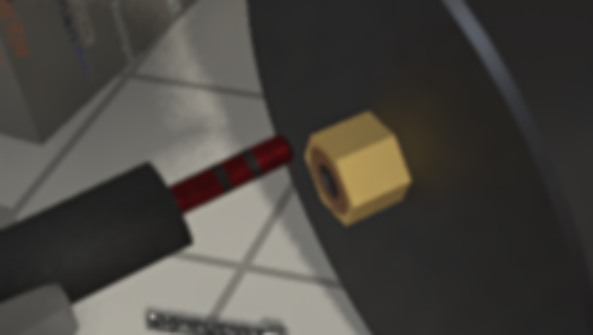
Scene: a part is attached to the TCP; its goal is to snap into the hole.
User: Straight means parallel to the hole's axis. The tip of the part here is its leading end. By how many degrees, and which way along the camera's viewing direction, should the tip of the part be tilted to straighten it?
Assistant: 3° away from the camera
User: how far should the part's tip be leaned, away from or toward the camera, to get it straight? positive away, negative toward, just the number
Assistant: +3°
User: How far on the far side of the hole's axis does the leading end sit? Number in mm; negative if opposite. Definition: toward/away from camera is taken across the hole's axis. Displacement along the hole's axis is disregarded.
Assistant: 4.9
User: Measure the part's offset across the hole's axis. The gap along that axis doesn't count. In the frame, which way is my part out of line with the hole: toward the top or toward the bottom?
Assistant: top
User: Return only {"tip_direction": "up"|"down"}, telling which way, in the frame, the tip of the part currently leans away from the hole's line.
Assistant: {"tip_direction": "up"}
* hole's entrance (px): (328, 181)
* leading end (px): (288, 146)
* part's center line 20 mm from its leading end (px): (116, 229)
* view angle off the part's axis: 76 degrees
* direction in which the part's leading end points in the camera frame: [0.81, -0.47, 0.35]
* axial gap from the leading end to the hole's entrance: 0.9 mm
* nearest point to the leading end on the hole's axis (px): (321, 184)
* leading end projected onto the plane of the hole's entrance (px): (295, 143)
